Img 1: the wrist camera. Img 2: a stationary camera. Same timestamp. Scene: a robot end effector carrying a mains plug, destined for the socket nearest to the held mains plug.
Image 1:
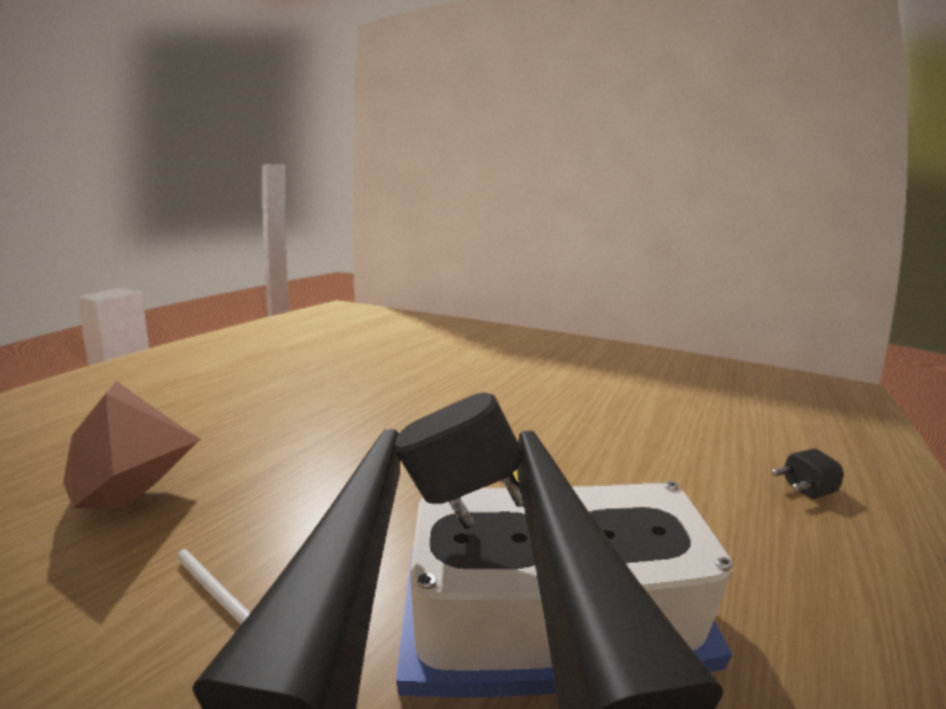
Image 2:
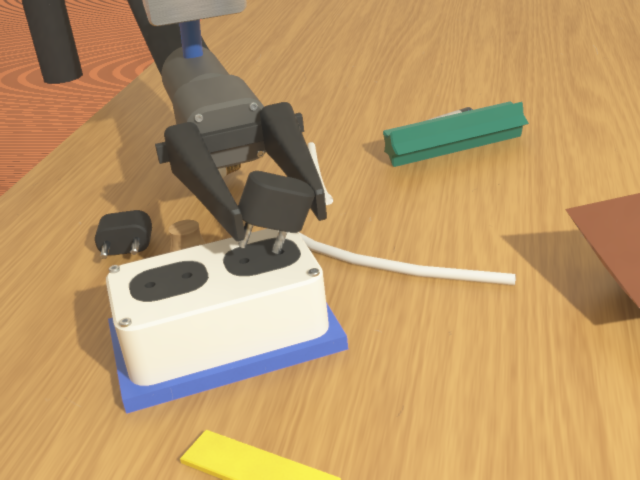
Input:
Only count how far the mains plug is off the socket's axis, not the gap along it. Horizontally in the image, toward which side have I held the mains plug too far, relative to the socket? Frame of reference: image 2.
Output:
The left.
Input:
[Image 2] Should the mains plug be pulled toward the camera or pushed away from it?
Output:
pushed
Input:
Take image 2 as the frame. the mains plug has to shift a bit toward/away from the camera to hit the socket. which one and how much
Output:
away, 4.1 mm
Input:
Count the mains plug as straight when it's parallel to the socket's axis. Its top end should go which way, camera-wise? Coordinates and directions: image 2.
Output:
Toward the camera.
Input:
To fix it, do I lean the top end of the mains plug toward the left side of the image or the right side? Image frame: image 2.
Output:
Left side
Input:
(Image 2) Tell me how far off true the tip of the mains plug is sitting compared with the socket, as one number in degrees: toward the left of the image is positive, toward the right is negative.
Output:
26.2°
